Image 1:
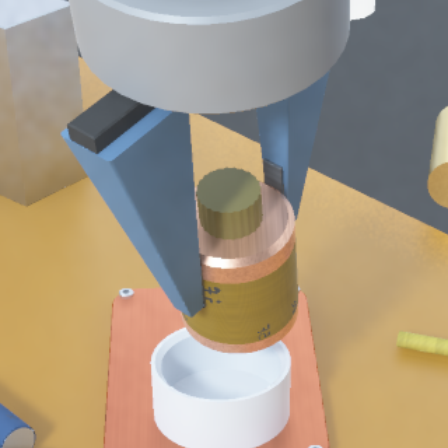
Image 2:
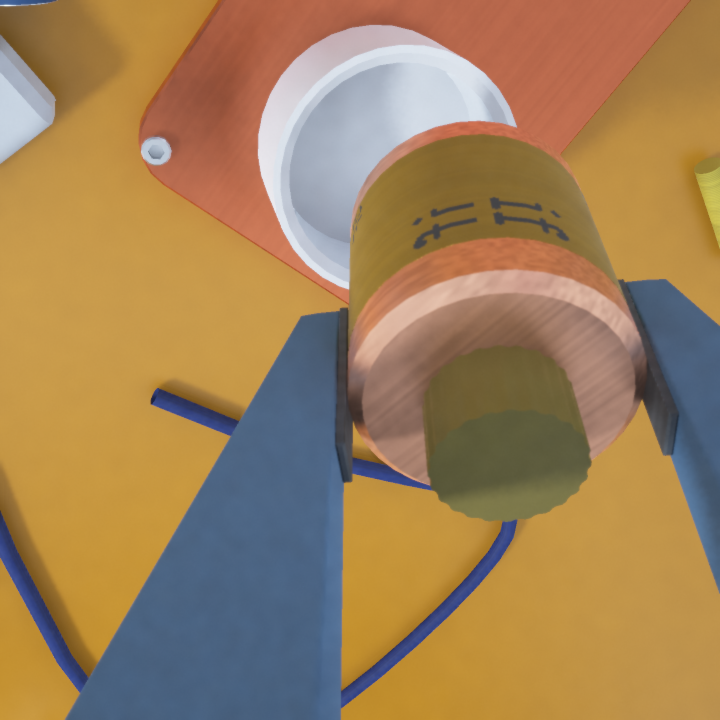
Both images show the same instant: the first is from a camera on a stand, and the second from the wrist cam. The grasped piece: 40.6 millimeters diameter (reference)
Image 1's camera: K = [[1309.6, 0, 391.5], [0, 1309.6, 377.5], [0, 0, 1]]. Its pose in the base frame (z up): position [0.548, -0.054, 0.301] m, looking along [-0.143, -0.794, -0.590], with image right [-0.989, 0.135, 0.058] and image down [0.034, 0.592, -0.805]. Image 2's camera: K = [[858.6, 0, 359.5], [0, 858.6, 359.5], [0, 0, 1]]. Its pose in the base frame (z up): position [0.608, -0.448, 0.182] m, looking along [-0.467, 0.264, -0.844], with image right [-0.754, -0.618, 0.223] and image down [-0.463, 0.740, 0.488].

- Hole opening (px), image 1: [221, 360]
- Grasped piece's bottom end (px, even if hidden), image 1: [240, 312]
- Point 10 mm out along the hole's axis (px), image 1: [220, 336]
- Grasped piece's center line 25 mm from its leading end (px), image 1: [235, 263]
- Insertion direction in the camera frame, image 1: [-0.06, 0.81, 0.59]
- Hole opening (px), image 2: [400, 179]
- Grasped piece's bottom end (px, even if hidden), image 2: [465, 224]
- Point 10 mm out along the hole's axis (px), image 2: [414, 196]
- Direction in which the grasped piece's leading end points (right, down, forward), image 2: [0.00, -0.64, 0.77]
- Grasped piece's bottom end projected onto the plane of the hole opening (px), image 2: [434, 190]
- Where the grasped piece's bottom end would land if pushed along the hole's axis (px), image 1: [241, 355]

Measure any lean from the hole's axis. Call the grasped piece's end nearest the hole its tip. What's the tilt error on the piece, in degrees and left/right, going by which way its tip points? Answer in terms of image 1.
3° right

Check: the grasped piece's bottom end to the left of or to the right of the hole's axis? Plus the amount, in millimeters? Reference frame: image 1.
7.1 mm right

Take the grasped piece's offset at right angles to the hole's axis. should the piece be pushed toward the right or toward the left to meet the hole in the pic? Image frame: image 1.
toward the left

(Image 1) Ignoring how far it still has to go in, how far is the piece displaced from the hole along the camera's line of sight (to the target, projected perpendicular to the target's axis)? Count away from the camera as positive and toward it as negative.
+2.4 mm

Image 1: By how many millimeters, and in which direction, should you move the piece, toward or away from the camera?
2.4 mm toward the camera

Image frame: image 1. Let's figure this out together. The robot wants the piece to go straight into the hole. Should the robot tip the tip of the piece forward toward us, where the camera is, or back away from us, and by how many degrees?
Forward toward us, 16 degrees.
